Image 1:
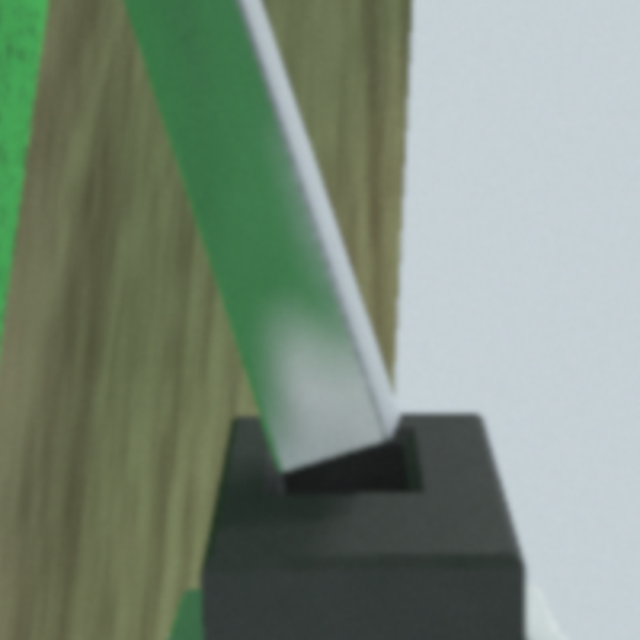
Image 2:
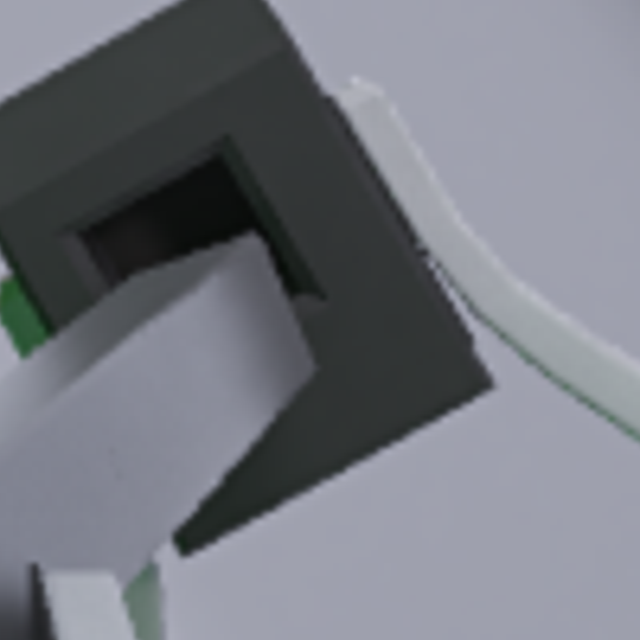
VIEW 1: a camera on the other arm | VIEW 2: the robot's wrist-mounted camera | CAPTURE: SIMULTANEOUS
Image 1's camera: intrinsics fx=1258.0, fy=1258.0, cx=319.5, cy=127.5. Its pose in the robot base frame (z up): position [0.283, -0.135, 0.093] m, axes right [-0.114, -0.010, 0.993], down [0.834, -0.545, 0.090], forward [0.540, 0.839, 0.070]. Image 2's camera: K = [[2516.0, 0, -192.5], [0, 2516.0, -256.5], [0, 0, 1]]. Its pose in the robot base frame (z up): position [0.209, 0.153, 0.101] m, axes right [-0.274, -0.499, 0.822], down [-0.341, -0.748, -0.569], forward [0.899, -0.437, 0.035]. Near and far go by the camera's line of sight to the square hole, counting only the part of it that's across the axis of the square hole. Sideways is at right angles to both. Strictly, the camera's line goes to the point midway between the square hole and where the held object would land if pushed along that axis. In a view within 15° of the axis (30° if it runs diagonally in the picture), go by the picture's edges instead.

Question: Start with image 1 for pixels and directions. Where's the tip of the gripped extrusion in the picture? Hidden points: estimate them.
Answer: (341, 442)
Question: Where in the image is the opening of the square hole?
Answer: (342, 458)
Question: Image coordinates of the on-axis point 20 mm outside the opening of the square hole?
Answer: (340, 315)
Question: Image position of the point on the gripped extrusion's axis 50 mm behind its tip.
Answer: (219, 77)
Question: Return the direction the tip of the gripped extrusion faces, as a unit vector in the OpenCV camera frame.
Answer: [0.32, 0.95, -0.07]
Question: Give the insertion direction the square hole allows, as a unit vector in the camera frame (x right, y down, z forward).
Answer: [0.02, 0.98, 0.17]
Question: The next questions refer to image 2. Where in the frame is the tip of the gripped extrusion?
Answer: (220, 325)
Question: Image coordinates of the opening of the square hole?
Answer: (191, 268)
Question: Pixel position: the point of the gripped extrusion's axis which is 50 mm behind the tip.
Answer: (56, 478)
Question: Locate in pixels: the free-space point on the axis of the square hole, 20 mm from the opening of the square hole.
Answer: (214, 331)
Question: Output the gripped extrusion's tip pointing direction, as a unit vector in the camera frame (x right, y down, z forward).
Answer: [0.42, -0.04, 0.91]
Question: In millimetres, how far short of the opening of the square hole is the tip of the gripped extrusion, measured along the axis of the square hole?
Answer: 4.6 mm
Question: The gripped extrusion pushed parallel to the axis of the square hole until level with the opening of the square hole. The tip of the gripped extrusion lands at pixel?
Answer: (215, 311)
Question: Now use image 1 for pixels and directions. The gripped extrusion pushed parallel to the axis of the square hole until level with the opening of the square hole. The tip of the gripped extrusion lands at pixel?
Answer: (341, 475)
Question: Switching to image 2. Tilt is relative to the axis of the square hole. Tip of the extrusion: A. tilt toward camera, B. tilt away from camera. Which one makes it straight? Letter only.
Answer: A
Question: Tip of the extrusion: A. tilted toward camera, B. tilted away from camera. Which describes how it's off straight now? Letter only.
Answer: B
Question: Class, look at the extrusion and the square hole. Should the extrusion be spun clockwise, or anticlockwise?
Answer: anticlockwise
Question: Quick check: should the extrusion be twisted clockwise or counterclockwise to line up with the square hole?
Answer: counterclockwise
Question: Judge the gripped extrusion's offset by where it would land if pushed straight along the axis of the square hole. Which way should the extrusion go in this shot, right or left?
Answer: It should go left.
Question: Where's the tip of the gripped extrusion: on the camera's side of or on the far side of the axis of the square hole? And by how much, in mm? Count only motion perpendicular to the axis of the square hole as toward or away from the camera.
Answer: Far side, 5.1 mm
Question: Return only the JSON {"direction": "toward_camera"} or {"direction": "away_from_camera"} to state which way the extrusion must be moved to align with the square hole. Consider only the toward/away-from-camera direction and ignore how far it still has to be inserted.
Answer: {"direction": "toward_camera"}
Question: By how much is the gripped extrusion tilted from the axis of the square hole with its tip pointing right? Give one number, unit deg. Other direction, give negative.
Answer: 20
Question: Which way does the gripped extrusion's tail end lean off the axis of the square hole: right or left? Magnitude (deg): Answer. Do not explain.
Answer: Left, 20 degrees
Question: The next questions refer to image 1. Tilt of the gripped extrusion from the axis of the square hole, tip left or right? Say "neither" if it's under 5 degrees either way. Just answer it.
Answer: Right
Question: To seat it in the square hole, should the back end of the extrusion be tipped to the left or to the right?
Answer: right
